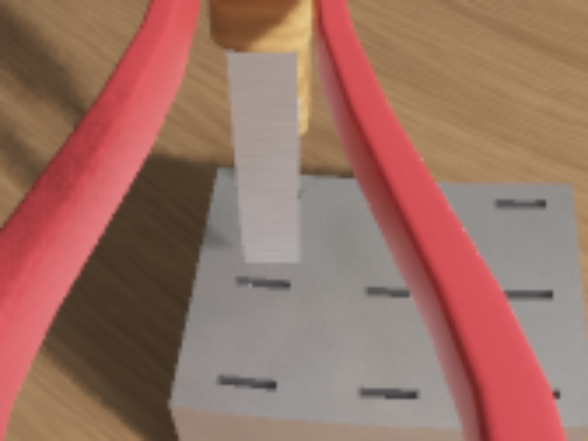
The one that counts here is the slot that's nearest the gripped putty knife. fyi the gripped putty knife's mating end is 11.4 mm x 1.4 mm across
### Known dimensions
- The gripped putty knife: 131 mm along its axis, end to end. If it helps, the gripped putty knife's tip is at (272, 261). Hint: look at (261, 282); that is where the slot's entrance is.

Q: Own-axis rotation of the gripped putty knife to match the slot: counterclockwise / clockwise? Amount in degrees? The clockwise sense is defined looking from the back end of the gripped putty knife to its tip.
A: clockwise, 5.0°

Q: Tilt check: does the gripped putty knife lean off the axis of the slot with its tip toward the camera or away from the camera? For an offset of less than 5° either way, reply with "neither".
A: neither

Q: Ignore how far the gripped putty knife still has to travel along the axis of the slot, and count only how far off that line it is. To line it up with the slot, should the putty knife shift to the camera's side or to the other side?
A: the other side

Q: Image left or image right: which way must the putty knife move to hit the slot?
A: Image left

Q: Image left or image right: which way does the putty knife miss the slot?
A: Image right

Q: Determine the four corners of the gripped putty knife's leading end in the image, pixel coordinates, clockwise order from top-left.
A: (245, 259), (298, 260), (298, 262), (245, 261)

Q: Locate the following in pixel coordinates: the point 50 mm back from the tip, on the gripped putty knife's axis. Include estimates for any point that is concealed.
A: (265, 118)

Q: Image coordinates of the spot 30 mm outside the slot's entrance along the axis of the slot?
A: (257, 213)

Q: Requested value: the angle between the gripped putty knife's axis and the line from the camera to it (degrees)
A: 30.4°

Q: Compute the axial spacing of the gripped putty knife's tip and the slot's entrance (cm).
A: 1.7 cm

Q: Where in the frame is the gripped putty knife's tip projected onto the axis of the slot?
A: (259, 244)

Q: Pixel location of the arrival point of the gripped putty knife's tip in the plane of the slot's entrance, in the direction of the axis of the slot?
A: (274, 298)
